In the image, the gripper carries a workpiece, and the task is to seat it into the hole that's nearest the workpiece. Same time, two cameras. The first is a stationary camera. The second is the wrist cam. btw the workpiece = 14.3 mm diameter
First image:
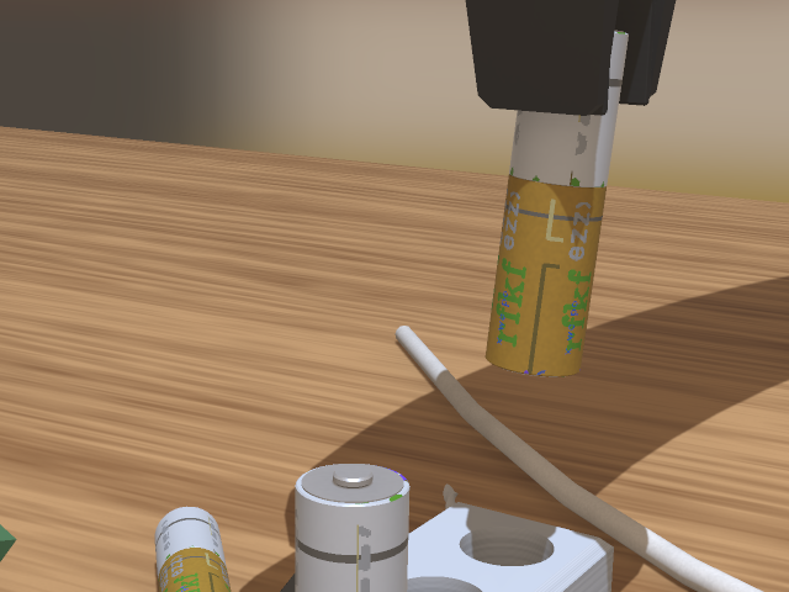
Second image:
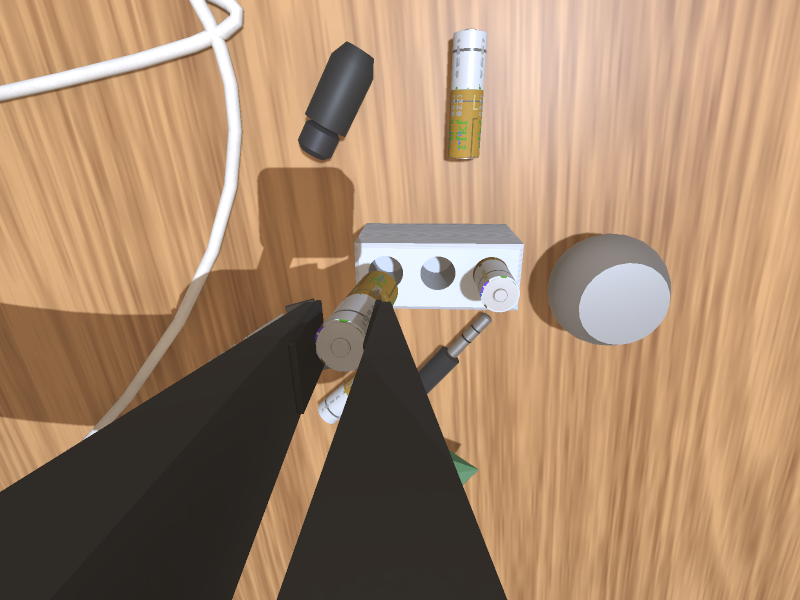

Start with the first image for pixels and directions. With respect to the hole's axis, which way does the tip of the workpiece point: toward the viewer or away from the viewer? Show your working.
If it were straight, the workpiece would be seen about 73° from end-on
It's seen about 77° from end-on
Its tail end leans 77 - 73 = 4° away from the viewer, so its tip points toward the viewer
Final answer: Toward
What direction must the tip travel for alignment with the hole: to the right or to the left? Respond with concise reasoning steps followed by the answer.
Tip at (532, 365), hole at (506, 545)
Gap along the axis ≈ 29.8 mm
Pushed straight in, it lands at (523, 550)
Its miss has a component of 17.2 px to the right
Scale that way ≈ 6.48 px/mm
Offset = 17.2 / 6.48 = 2.7 mm
Final answer: Left
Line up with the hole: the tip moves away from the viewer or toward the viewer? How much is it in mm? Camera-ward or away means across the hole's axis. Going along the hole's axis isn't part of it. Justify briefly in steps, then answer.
The first image: tip at (532, 365), hole at (506, 545)
The second image: tip at (378, 290), hole at (385, 272)
Let g be the gap along the axis, d the offset away from the first image's camera, and s the offset to the right in the first image
s ≈ 2.7 mm
In the first image it looks 26.8 mm out along the axis: 0.91 g + 0.41 d = 26.8
In the second image it looks -0.8 mm across the axis (right is positive): -0.75 d - 0.66 s = -0.8
Solving: g = 30.0 mm, d = -1.3 mm
Final answer: 1.3 mm away
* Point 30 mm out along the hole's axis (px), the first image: (514, 361)
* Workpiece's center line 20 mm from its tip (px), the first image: (550, 233)
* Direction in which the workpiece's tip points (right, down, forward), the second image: [0.14, -0.30, 0.94]
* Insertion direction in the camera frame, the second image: [0.05, -0.36, 0.93]
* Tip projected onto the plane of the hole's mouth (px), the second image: (385, 266)
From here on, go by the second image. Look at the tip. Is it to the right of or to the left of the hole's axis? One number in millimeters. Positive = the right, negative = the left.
-0.9
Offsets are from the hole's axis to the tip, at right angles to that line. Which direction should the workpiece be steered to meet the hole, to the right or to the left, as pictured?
It should be steered to the right.
